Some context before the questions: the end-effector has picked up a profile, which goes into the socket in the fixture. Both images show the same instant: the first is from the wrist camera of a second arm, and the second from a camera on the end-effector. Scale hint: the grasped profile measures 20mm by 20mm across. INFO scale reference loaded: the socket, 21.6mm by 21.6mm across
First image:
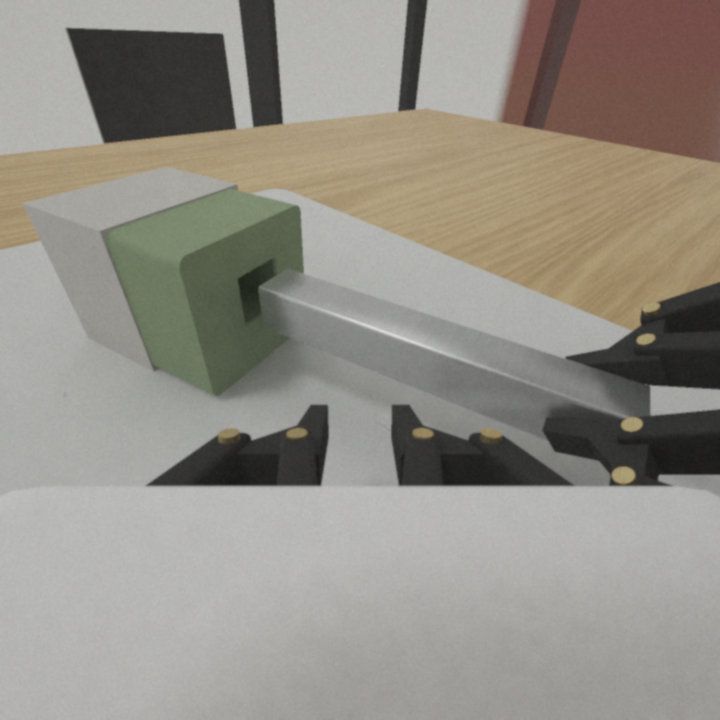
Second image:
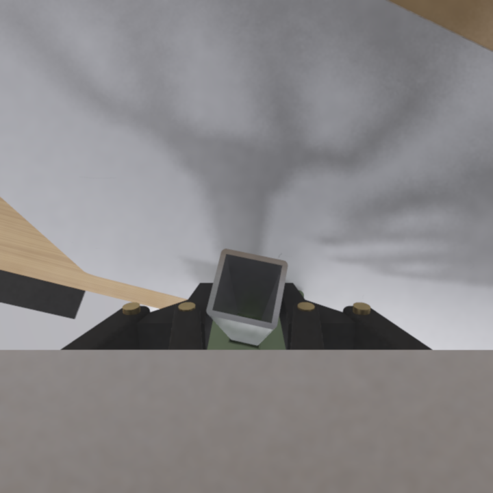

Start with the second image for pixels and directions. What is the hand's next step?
Move the profile 0.6 mm toward the bottom of the picture. Then slide it straight in.
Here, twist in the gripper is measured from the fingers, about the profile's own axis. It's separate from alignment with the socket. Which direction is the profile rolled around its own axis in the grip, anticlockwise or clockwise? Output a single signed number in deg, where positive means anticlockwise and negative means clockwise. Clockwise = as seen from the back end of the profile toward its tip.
-12
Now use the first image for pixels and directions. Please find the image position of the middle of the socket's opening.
[260, 291]
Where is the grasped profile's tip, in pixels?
[276, 298]
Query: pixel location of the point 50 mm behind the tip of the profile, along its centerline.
[381, 336]
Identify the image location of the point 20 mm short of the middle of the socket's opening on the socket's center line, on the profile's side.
[298, 305]
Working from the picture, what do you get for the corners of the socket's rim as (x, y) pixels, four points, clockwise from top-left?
[238, 279], [273, 259], [278, 302], [246, 324]
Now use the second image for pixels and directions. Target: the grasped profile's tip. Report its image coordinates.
[247, 327]
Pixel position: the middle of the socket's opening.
[247, 329]
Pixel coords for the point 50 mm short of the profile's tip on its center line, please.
[247, 319]
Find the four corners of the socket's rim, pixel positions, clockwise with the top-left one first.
[235, 311], [265, 317], [259, 348], [229, 341]
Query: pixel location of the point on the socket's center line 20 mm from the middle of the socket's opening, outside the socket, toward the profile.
[247, 327]
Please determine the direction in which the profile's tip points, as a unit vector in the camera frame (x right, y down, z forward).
[0.00, 0.32, 0.95]
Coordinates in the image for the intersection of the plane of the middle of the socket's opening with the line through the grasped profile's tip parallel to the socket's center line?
[247, 328]
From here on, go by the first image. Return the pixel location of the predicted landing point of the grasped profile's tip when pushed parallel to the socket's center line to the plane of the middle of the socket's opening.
[260, 292]
